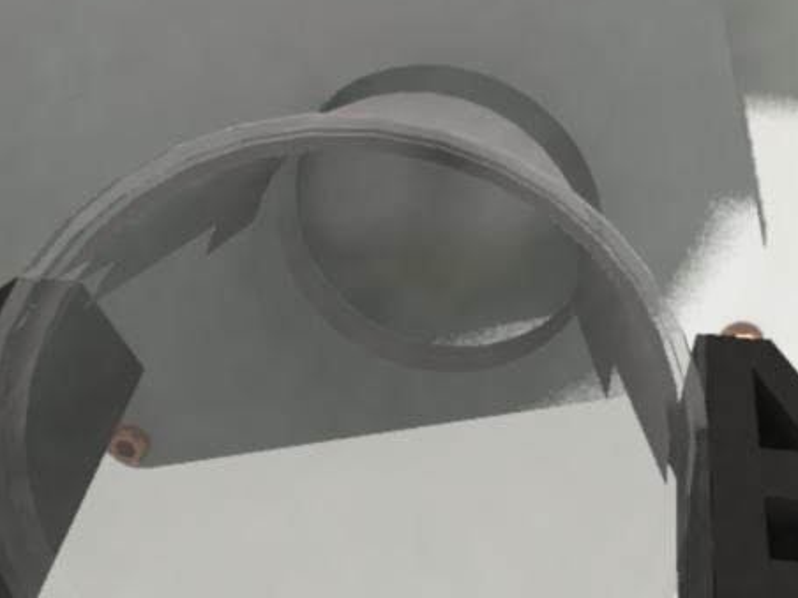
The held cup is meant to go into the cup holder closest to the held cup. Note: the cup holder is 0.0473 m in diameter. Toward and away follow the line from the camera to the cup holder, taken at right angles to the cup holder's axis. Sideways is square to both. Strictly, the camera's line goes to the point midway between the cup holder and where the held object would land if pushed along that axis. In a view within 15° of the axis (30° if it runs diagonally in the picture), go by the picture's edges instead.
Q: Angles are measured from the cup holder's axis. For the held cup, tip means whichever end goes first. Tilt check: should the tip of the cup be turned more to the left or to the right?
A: right
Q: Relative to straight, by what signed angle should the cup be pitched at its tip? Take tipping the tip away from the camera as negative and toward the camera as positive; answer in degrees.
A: +10°
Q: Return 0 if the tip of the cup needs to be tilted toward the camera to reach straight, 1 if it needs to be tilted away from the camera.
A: 0
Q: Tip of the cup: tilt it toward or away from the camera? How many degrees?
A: Toward, 10°
